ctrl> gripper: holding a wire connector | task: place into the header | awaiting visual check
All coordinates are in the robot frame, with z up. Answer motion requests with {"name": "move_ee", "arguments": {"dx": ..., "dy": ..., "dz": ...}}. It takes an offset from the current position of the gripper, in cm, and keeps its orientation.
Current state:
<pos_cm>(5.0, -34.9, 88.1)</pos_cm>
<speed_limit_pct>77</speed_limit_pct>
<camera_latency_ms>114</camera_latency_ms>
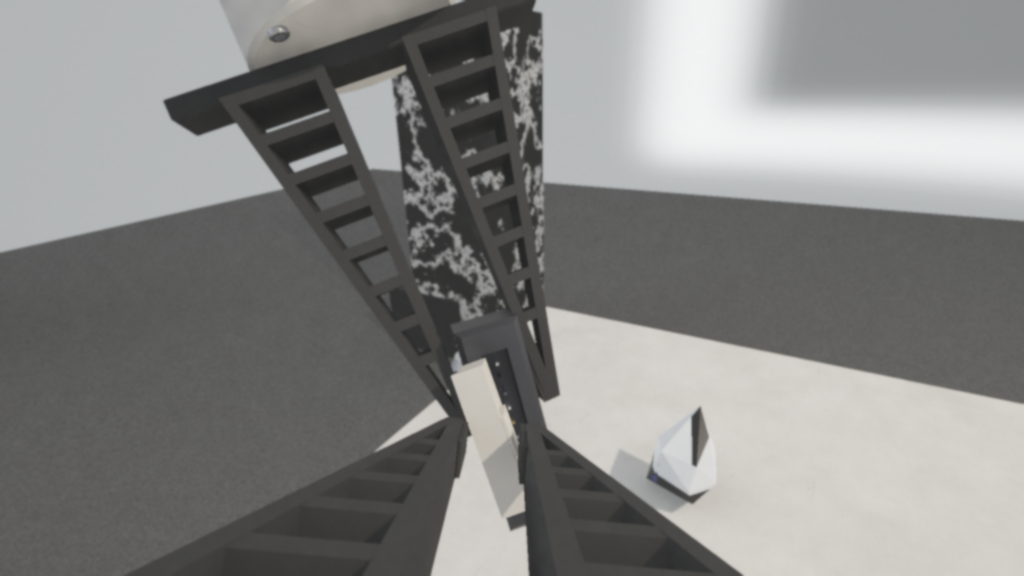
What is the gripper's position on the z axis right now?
88.1
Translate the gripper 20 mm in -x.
{"name": "move_ee", "arguments": {"dx": -2.0, "dy": 0.0, "dz": 0.0}}
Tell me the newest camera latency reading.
114 ms
